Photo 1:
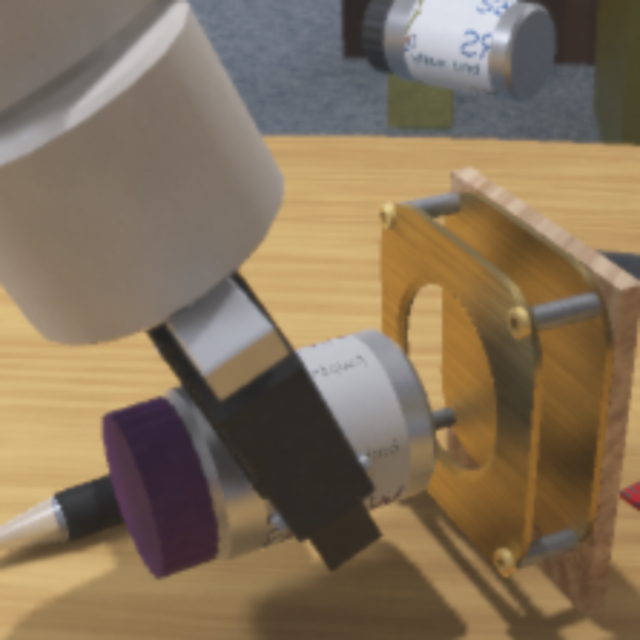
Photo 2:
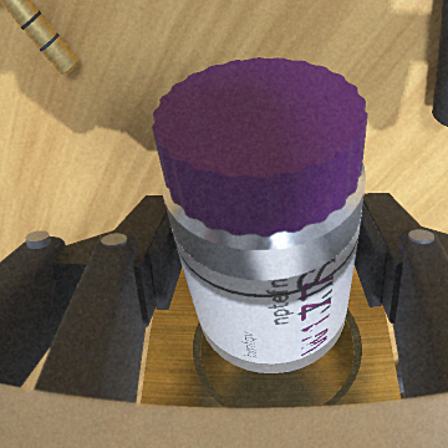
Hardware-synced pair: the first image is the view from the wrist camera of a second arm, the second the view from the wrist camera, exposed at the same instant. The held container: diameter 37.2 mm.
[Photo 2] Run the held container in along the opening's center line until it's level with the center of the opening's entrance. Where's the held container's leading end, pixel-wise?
(272, 332)

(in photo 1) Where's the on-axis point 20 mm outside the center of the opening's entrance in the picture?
(361, 401)

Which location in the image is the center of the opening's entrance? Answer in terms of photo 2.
(277, 344)

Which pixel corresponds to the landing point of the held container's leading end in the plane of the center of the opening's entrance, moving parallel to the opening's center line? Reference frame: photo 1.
(446, 396)

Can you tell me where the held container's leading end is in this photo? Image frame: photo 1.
(398, 409)

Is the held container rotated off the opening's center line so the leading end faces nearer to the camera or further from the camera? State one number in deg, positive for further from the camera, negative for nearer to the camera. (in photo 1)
0.7

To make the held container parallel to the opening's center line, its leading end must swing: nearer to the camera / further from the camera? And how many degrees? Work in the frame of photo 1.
Nearer, 0.7°

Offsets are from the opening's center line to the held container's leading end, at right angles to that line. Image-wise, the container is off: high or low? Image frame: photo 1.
Low

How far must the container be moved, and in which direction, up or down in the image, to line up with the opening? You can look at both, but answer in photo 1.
3.7 mm up

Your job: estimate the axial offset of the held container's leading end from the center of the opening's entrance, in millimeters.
11.7 mm

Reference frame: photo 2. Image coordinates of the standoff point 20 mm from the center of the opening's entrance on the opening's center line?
(277, 307)

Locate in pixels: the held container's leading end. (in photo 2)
(272, 311)

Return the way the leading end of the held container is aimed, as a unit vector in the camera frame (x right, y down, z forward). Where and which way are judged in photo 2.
[0.03, 0.79, 0.62]

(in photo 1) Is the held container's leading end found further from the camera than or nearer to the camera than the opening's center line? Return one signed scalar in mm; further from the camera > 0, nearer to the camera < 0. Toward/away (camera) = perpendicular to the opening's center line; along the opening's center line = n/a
1.2

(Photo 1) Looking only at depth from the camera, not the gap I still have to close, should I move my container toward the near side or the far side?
Toward the near side.

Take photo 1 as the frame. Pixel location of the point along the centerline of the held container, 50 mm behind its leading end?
(183, 479)

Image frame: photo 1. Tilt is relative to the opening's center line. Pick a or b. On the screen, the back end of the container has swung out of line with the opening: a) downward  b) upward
a

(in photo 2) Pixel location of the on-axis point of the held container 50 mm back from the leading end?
(262, 160)

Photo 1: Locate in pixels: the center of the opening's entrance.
(444, 379)
